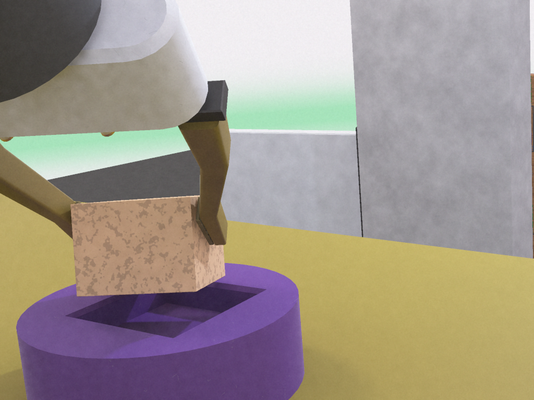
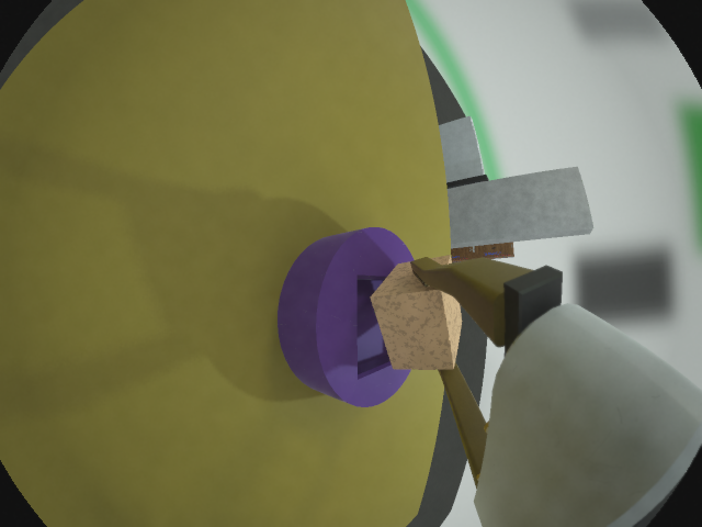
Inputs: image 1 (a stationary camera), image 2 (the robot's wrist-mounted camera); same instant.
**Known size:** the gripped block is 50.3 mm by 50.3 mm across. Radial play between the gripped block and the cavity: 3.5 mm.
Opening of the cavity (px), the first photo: (167, 302)
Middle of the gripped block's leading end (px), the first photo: (155, 285)
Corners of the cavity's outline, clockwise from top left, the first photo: (71, 315), (163, 276), (260, 290), (172, 335)
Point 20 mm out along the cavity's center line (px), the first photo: (162, 257)
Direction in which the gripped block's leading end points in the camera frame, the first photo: [0.06, 1.00, 0.02]
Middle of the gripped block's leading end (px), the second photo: (396, 313)
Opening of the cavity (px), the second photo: (387, 322)
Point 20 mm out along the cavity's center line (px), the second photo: (414, 324)
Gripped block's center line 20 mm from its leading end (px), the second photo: (425, 311)
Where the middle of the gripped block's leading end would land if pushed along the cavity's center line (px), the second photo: (387, 313)
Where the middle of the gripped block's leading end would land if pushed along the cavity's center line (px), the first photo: (157, 300)
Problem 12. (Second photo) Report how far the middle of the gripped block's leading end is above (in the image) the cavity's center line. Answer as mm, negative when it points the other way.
6.3
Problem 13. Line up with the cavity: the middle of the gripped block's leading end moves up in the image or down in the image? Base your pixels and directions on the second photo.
Down
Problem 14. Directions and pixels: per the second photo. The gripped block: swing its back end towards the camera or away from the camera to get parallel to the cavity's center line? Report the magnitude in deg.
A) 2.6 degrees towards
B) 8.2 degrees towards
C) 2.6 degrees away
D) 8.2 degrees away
B
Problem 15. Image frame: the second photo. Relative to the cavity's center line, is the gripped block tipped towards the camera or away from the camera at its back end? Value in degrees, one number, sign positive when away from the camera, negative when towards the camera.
8.2
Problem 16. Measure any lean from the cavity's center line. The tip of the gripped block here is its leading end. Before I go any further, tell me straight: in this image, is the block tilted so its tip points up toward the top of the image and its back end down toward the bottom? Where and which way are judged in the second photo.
No
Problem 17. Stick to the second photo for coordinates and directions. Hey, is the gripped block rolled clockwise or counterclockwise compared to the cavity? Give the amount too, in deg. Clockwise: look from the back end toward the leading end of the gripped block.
25.9 degrees counterclockwise
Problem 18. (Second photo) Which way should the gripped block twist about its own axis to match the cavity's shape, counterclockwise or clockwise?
Clockwise
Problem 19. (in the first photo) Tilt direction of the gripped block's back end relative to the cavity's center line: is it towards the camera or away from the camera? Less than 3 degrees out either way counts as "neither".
Away
